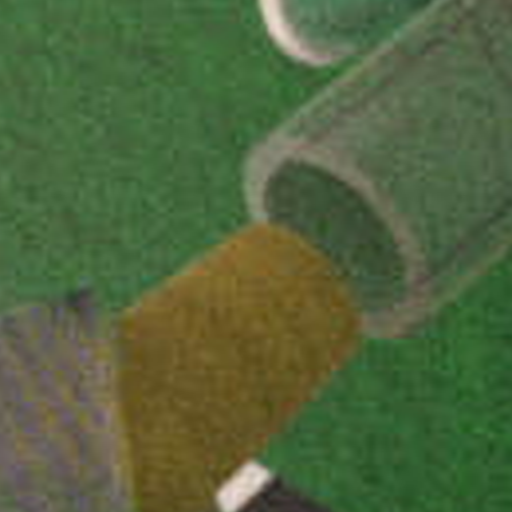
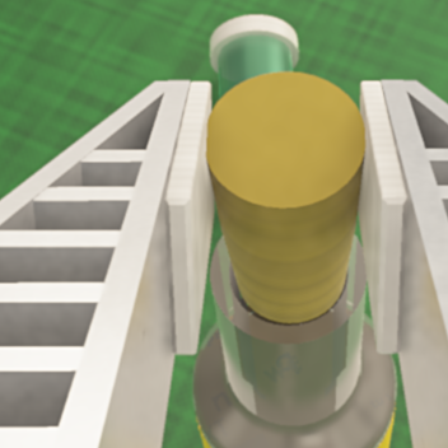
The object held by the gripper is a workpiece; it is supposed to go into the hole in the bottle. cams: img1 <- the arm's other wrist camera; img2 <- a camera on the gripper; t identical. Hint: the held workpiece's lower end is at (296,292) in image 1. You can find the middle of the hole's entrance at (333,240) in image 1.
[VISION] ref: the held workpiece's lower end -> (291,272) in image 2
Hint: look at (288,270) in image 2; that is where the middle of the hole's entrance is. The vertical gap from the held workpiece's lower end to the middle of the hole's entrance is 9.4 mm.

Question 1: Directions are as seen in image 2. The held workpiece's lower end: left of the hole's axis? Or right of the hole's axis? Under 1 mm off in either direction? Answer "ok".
ok
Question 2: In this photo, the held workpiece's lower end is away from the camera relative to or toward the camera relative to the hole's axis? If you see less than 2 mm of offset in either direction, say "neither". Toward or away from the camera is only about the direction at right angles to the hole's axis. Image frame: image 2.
Toward
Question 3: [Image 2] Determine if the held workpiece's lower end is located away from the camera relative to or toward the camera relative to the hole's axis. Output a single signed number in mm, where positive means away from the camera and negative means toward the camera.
-5.1
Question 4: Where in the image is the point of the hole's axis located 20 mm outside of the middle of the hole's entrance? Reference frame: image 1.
(189,362)
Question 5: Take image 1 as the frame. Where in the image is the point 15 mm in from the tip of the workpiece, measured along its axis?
(182,390)
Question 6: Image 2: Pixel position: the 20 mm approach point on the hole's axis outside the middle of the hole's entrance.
(285,203)
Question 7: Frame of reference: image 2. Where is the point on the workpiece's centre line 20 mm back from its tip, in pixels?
(287,200)
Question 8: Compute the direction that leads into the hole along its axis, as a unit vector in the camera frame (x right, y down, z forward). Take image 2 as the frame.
[0.02, 0.56, 0.83]
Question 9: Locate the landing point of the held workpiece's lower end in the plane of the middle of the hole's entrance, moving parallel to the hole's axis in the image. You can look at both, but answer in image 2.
(292,301)
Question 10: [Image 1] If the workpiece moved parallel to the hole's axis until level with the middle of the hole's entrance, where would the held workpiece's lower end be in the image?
(364,234)
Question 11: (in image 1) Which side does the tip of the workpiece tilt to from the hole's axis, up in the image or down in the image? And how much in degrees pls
0°
